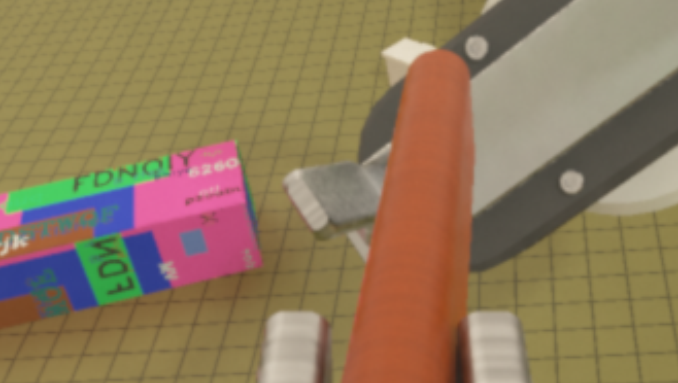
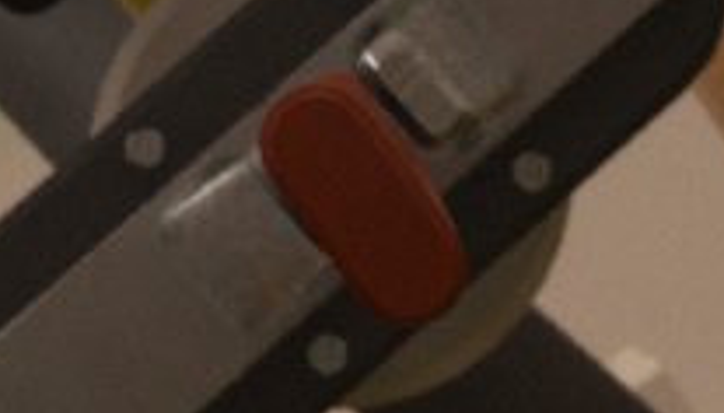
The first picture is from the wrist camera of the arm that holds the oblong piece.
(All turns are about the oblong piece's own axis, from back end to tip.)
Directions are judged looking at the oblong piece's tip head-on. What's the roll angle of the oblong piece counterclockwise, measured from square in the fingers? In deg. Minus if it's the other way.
-5
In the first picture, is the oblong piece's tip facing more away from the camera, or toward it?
away
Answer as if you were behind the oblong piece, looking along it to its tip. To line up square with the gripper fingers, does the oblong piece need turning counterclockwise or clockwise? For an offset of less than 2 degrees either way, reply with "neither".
clockwise
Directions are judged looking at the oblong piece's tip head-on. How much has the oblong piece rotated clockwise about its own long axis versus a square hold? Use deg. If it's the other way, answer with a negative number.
5
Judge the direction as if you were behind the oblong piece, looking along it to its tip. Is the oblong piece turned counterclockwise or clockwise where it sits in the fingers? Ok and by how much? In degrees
5 degrees counterclockwise
